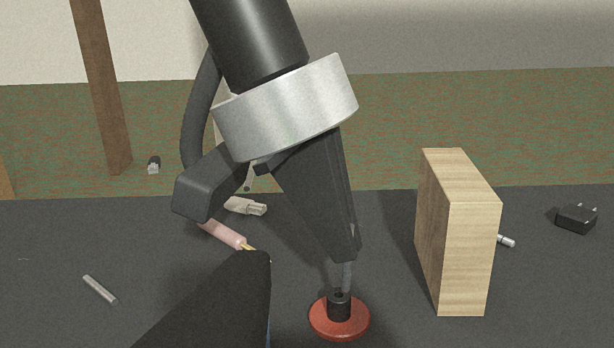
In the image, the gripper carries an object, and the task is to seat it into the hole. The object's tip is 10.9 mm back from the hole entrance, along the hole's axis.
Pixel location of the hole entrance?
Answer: (338, 294)

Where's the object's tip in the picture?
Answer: (345, 291)

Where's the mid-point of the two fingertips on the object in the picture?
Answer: (349, 255)

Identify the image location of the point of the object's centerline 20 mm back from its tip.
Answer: (346, 265)

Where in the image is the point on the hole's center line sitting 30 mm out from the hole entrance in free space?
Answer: (338, 257)

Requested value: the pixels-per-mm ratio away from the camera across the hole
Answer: 1.0

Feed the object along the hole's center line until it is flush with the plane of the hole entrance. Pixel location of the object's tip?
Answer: (345, 305)

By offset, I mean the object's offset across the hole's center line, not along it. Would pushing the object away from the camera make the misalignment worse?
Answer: No

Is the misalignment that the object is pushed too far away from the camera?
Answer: No

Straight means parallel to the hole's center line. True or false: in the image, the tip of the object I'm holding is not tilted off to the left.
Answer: False

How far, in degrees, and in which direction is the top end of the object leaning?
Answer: 3° to the right
